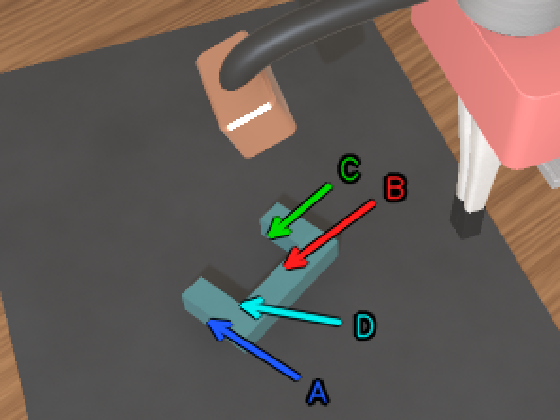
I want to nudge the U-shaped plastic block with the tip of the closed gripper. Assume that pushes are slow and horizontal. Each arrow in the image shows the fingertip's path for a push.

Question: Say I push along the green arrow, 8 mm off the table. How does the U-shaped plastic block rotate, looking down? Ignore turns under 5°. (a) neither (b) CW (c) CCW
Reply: c
